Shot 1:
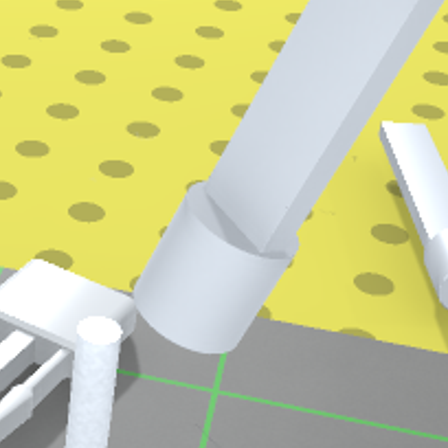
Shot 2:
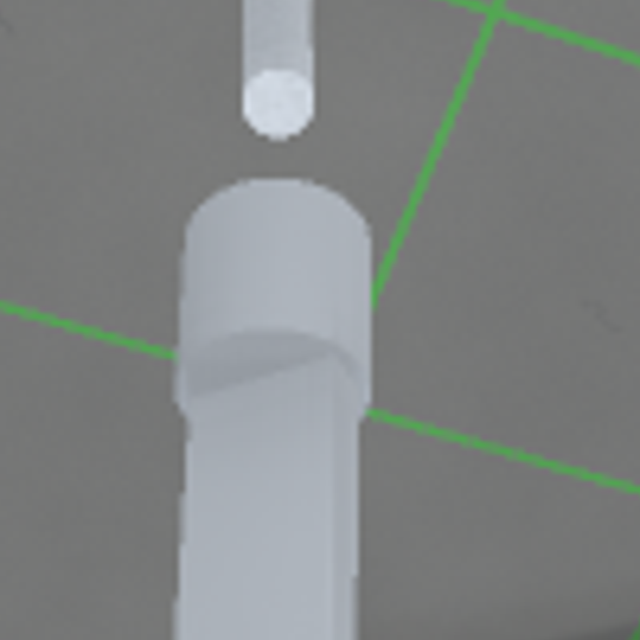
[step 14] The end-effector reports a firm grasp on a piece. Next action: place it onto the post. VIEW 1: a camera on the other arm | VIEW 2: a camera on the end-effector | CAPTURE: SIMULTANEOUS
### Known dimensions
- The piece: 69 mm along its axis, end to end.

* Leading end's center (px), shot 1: (185, 315)
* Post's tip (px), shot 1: (99, 330)
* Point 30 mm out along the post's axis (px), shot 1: (127, 91)
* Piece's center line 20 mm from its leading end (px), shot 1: (270, 173)
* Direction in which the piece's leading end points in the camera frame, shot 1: [-0.35, 0.73, 0.59]
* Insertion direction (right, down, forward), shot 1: [-0.03, 0.79, 0.62]
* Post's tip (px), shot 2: (278, 103)
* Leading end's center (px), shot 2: (277, 242)
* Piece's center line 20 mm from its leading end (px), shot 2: (270, 465)
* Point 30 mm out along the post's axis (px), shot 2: (283, 323)
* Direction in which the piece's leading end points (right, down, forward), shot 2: [0.03, -0.83, 0.56]
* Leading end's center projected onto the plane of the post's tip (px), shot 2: (277, 228)
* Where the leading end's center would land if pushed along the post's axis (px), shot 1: (182, 330)
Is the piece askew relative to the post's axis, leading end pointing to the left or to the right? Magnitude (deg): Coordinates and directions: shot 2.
2° right
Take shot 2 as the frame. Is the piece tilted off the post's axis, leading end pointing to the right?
Yes
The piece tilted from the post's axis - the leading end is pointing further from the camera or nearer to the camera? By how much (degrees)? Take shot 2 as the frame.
18° nearer
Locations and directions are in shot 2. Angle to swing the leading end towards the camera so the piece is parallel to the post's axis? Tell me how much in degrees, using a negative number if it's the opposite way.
-18
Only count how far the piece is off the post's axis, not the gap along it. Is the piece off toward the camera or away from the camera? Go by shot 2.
away from the camera
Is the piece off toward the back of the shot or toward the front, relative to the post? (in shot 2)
Toward the back
